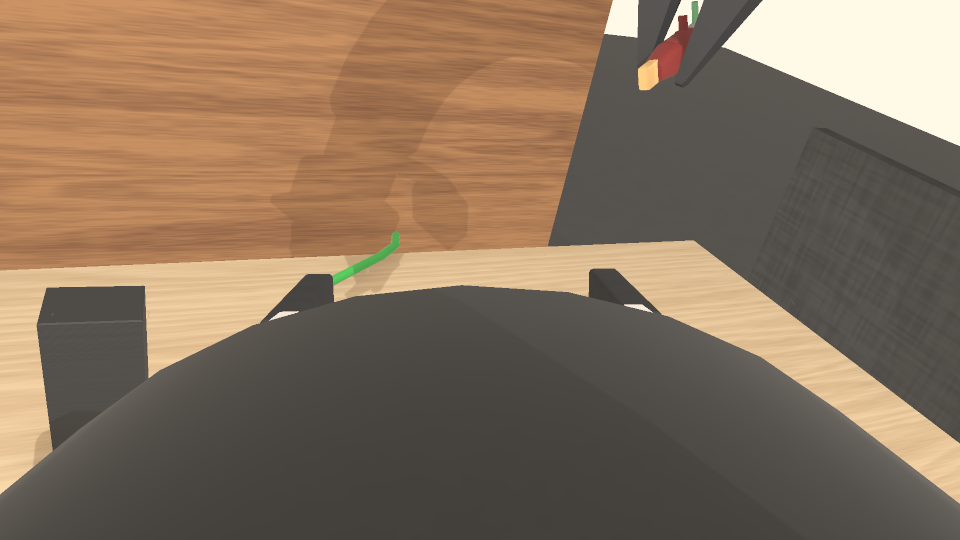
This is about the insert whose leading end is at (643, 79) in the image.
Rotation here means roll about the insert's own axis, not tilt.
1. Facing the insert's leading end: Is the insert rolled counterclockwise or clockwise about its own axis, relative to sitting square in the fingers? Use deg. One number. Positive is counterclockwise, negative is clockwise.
19
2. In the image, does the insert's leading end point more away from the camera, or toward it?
toward
